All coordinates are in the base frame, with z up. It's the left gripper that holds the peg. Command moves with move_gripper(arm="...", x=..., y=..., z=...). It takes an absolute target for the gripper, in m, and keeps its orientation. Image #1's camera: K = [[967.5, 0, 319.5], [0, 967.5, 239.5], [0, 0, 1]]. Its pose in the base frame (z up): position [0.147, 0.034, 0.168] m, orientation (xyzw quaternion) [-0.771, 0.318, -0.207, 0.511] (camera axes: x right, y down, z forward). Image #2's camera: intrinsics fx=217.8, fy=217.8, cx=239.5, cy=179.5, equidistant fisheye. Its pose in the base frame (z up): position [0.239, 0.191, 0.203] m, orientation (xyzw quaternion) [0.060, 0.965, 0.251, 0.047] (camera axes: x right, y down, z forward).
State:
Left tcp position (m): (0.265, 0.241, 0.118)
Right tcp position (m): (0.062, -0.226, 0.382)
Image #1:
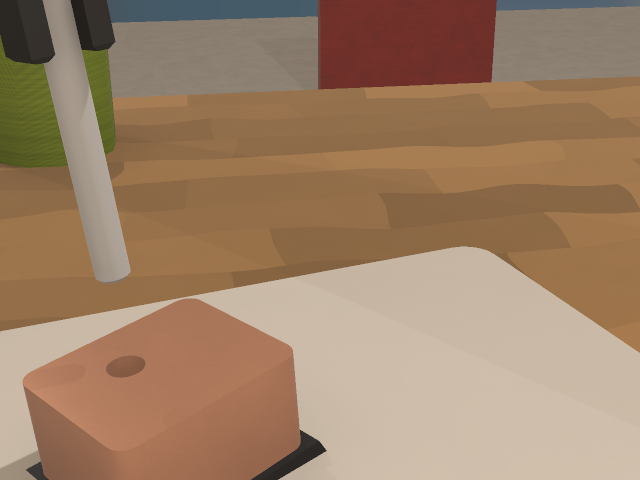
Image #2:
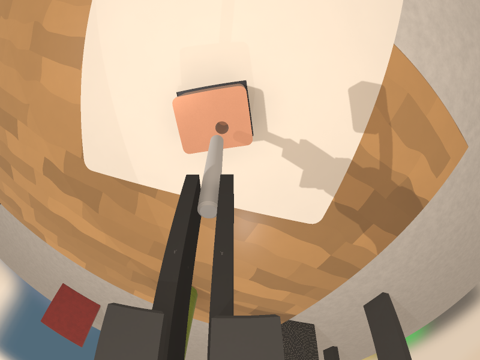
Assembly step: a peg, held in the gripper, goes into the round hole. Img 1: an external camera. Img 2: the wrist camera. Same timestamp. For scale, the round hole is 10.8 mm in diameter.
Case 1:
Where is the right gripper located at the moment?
(0.062, -0.226, 0.382)
